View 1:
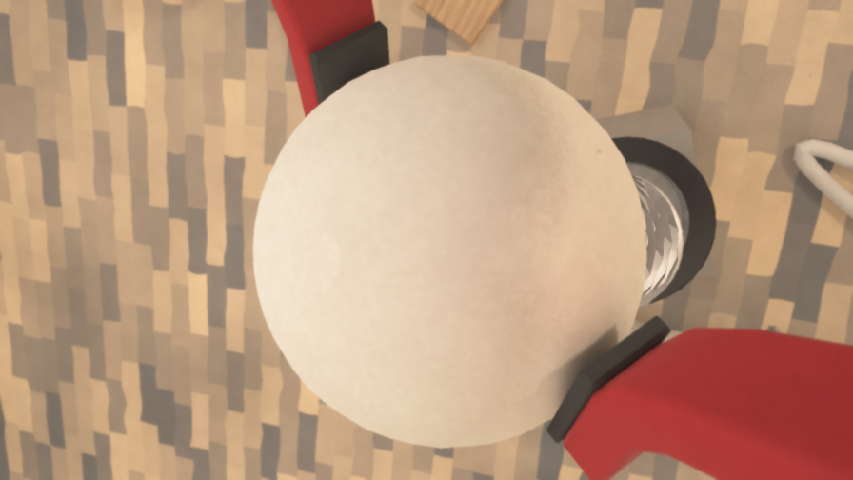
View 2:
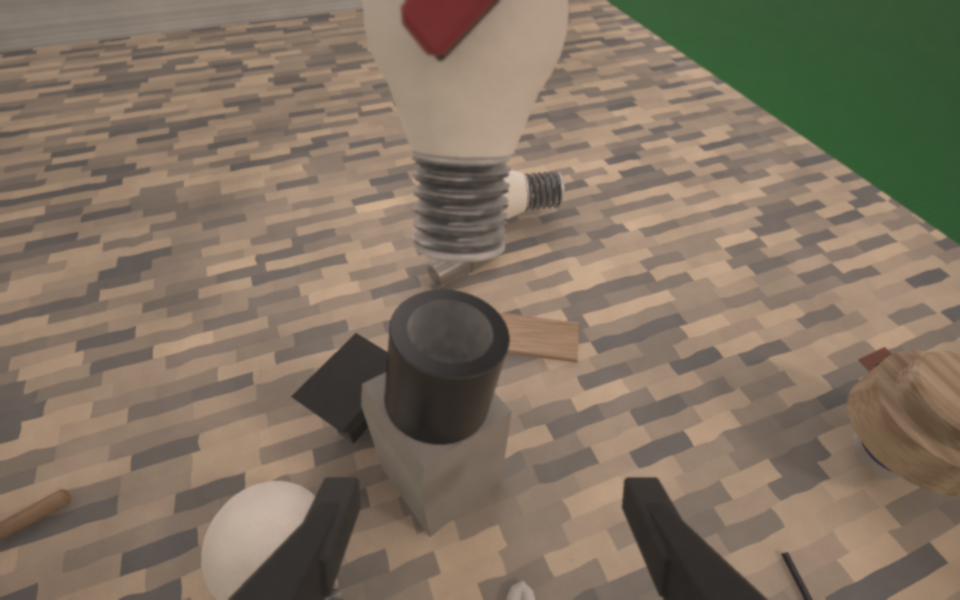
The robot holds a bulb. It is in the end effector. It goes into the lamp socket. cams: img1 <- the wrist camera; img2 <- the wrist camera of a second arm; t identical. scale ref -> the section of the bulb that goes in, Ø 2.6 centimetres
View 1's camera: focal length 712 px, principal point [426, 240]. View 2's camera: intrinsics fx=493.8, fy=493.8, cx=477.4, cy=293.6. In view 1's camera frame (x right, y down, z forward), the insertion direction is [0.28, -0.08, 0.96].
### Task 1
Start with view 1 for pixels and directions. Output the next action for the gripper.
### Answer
Swing the bulb's back end 19.5° right and 3.0° toward the bottom of the picture, pivoting on its leading end. Move the bulb 1.3 mm right and 1.5 mm toward the top of the picture. Then push it straight in.
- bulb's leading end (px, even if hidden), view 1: [615, 241]
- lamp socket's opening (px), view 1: [625, 222]
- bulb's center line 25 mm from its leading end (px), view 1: [555, 244]
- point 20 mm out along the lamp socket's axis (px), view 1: [623, 228]
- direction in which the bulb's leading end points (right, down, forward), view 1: [0.58, -0.02, 0.81]
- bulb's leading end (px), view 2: [459, 247]
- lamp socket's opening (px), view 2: [450, 329]
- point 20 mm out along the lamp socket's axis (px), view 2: [459, 282]
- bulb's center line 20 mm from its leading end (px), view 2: [461, 173]
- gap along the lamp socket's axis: 32.1 mm
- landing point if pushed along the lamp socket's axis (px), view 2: [444, 327]
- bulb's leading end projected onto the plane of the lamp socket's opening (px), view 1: [619, 228]

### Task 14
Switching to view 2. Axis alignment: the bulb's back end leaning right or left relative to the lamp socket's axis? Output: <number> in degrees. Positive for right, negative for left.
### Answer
-8.4
